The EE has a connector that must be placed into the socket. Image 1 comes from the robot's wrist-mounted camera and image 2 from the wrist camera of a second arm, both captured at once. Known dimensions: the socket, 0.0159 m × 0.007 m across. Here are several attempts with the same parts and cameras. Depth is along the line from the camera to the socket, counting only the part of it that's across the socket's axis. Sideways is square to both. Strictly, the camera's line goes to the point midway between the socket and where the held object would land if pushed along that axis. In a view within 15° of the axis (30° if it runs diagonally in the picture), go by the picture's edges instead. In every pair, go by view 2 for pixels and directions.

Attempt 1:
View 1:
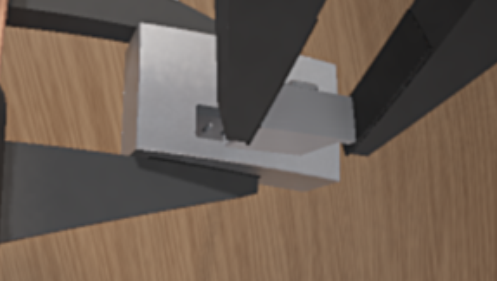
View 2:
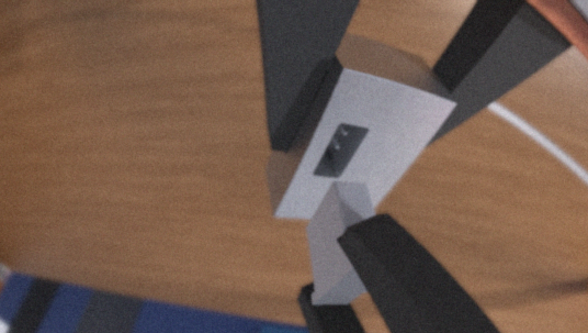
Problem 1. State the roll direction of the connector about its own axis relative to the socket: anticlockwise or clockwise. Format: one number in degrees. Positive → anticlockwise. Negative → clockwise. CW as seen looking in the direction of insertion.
4
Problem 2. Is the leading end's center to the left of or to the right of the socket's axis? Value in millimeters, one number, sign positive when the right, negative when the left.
-4
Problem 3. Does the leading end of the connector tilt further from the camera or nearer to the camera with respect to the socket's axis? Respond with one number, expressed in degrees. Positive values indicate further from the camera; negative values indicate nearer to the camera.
-1
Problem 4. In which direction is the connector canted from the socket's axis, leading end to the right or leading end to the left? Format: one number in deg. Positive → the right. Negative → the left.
2
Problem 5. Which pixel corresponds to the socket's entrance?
[339, 153]

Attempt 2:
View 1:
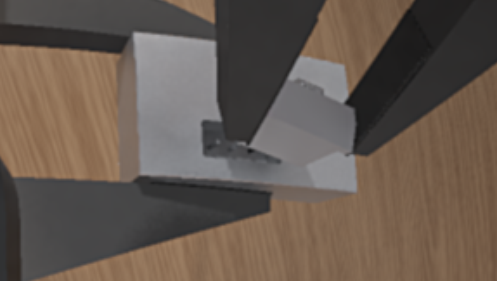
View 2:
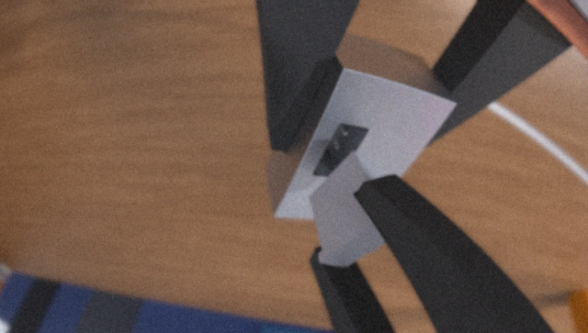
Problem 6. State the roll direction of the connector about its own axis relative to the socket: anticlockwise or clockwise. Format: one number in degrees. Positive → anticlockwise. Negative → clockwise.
-16
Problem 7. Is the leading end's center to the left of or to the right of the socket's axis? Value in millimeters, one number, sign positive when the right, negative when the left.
-1
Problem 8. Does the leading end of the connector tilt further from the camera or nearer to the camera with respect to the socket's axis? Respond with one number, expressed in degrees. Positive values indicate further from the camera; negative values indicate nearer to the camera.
2
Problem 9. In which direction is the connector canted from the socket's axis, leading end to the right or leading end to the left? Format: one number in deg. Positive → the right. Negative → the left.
-2
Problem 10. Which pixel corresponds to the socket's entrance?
[339, 153]

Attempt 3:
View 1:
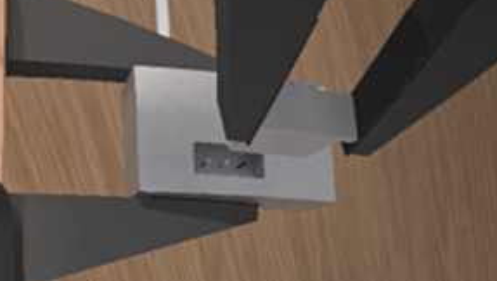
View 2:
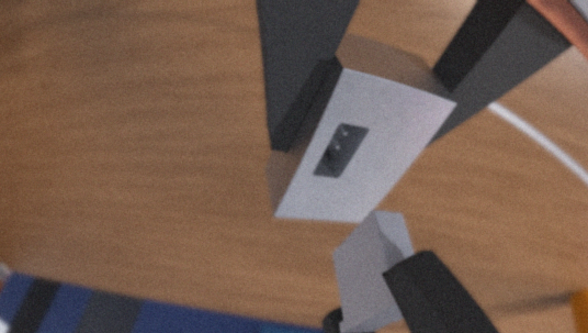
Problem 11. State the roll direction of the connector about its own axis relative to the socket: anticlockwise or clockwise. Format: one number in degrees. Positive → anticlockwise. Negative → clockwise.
0
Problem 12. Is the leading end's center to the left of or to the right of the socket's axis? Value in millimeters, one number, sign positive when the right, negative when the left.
0
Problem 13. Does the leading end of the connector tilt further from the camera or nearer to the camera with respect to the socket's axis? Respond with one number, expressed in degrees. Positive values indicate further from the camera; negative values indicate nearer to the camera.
0
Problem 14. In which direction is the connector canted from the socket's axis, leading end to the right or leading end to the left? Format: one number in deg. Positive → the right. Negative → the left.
0
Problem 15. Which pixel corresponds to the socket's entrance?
[339, 153]

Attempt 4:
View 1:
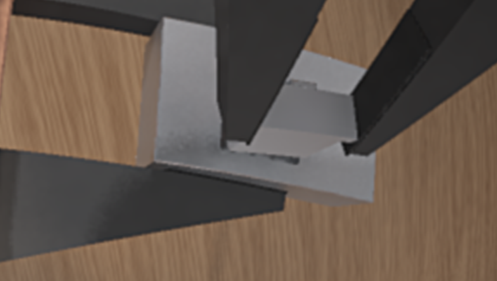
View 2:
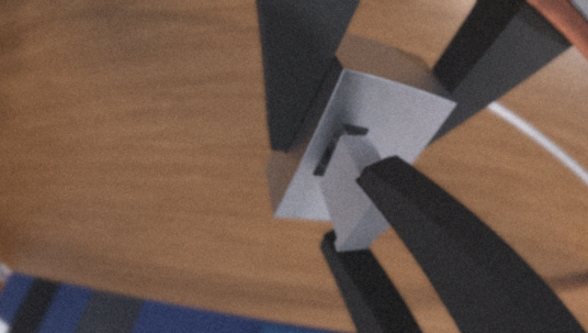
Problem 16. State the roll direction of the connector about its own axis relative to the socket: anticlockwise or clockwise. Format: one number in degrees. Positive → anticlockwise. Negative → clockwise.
6
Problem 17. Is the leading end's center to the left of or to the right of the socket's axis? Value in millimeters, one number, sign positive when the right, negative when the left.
0
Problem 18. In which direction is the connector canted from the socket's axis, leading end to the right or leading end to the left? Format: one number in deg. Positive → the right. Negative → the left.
-4
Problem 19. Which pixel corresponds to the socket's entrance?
[339, 153]

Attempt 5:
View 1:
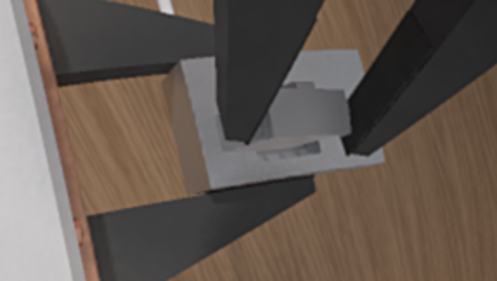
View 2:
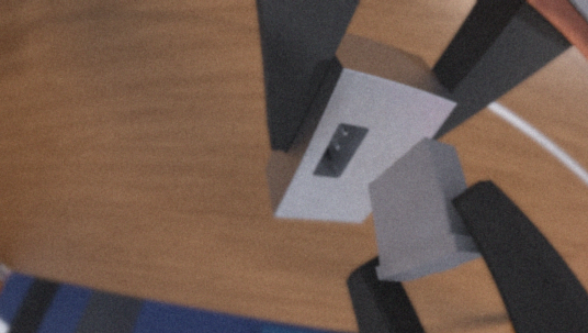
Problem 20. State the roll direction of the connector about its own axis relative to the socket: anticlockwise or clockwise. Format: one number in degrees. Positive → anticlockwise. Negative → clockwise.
-1
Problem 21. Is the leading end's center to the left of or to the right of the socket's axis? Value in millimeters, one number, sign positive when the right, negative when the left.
11
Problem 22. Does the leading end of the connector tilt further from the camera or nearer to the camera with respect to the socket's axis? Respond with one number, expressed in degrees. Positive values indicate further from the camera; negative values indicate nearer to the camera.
-8
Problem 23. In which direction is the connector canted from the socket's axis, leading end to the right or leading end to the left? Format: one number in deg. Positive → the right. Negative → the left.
8
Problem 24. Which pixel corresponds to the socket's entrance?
[339, 153]
